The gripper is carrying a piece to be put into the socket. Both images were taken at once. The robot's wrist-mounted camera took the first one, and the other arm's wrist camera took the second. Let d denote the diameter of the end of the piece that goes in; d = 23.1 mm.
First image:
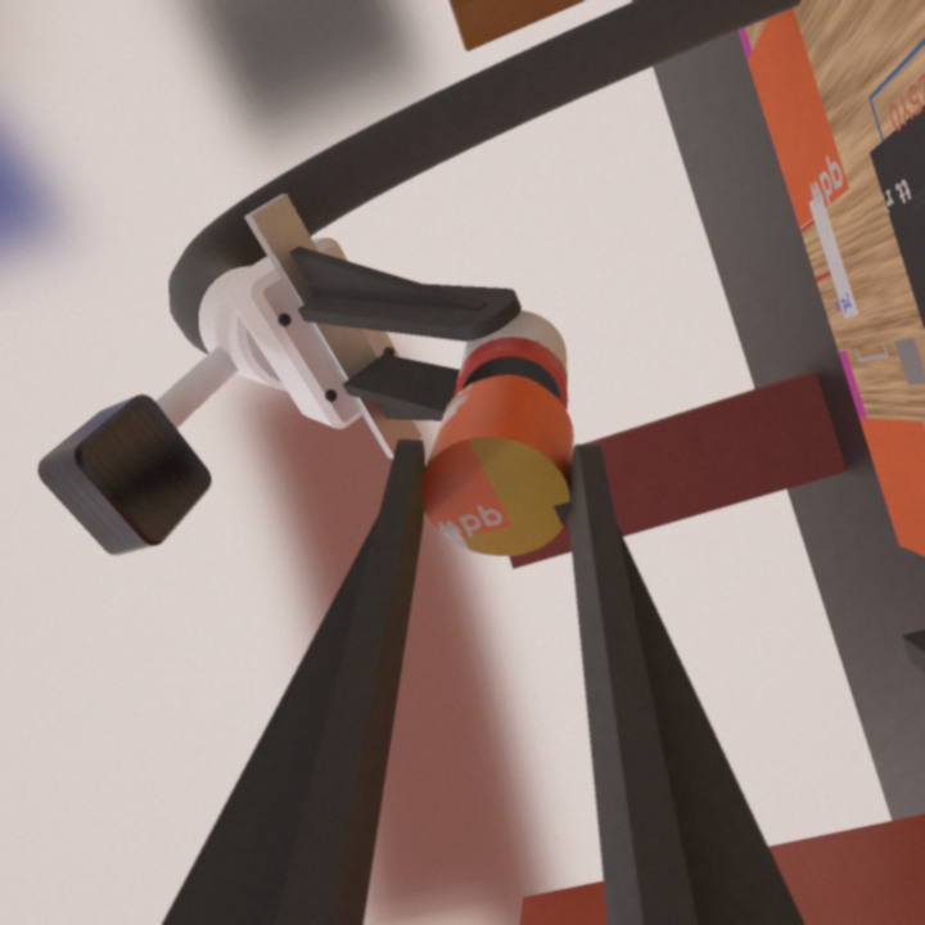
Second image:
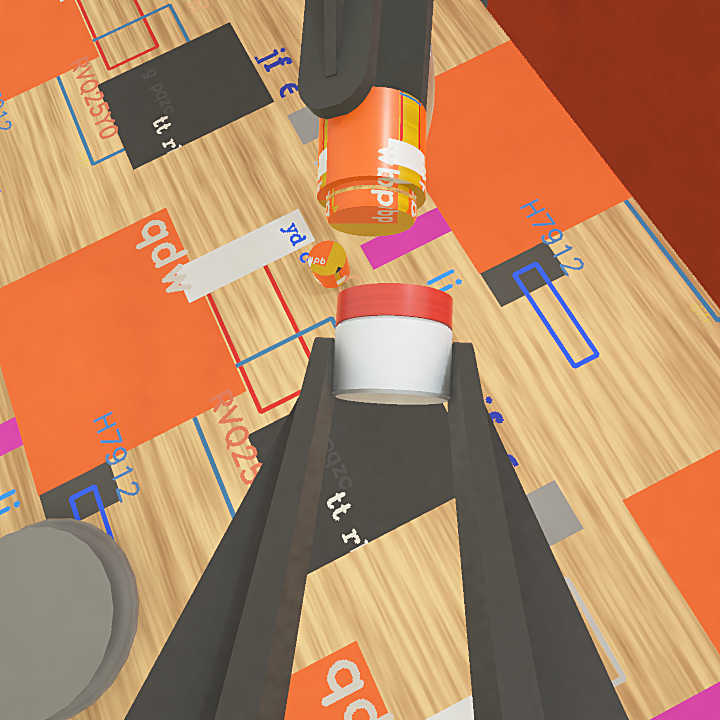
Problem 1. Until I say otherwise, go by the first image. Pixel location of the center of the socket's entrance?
(511, 401)

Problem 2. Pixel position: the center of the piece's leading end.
(510, 420)

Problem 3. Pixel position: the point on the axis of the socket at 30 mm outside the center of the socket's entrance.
(504, 473)

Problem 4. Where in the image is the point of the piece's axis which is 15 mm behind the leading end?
(502, 459)

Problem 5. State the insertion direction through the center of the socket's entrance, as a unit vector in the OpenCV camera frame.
[0.10, -0.58, 0.81]

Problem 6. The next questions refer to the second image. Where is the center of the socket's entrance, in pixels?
(394, 300)

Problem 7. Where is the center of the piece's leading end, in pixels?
(370, 222)

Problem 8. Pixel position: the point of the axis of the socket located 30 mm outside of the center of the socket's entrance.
(399, 183)

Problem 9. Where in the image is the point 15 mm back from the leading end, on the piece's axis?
(371, 166)

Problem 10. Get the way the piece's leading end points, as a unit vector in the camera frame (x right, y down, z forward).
[-0.02, 0.99, -0.11]

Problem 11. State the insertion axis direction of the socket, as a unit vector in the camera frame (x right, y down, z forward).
[-0.05, 0.99, -0.16]

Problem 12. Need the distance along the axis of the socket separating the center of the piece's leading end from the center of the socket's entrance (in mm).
21

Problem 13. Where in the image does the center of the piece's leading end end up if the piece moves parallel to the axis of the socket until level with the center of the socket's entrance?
(367, 303)

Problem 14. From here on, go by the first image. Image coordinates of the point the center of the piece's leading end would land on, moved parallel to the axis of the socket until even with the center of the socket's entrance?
(514, 373)

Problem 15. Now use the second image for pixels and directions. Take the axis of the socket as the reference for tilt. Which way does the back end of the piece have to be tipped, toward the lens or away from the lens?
Away from the lens

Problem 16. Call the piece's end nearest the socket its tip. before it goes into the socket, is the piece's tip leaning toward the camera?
no

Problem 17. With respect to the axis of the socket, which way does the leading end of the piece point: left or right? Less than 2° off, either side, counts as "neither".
neither

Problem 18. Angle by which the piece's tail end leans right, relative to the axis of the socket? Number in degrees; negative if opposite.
-1

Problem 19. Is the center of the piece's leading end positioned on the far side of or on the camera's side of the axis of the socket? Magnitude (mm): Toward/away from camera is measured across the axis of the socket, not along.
4 mm to the far side
